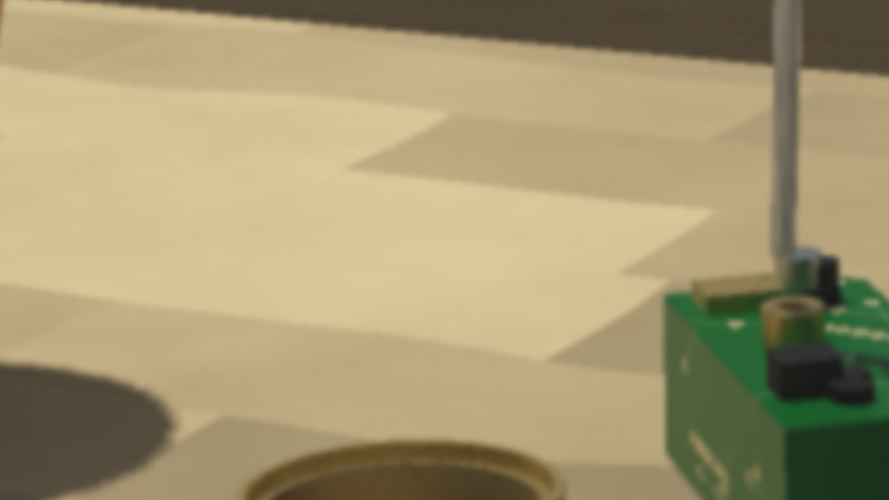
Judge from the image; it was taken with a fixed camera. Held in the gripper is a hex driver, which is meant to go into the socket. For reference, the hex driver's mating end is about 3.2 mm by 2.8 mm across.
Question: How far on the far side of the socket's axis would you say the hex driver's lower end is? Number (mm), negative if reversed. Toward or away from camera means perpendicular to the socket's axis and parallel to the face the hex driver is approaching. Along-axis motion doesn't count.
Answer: -0.9
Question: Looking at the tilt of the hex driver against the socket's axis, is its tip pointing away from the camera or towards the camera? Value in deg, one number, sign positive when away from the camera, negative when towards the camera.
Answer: -1
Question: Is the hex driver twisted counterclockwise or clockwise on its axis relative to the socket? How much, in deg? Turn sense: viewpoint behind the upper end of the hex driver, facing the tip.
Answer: Hard to tell from this view: somewhere between 46° clockwise and 14° counterclockwise. A closer look or another angle would help.
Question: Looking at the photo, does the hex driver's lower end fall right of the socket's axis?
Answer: no
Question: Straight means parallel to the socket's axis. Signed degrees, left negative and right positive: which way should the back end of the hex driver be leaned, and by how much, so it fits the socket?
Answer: -2°
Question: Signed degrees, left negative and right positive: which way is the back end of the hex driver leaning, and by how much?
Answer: +2°
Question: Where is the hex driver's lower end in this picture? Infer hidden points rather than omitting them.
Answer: [782, 256]
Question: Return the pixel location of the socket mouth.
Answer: [792, 304]
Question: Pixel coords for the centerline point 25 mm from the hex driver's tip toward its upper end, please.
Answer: [787, 48]
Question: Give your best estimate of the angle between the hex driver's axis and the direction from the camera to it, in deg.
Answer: 76°
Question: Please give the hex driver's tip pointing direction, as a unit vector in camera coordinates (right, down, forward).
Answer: [-0.03, 0.98, 0.18]
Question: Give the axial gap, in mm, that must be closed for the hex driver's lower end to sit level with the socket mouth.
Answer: 6.2 mm
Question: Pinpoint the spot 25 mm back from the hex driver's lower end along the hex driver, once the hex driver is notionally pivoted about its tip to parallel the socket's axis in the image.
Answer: [779, 49]
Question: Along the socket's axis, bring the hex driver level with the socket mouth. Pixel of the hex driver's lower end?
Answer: [783, 306]
